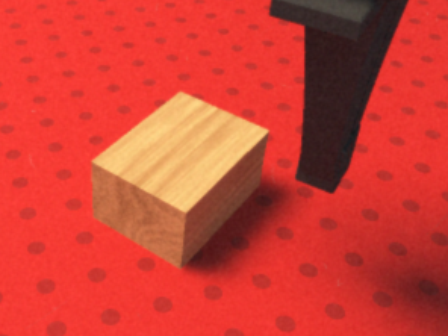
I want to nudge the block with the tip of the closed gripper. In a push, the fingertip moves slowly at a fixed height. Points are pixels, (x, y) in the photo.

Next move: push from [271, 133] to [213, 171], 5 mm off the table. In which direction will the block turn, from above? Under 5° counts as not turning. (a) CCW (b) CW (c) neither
c
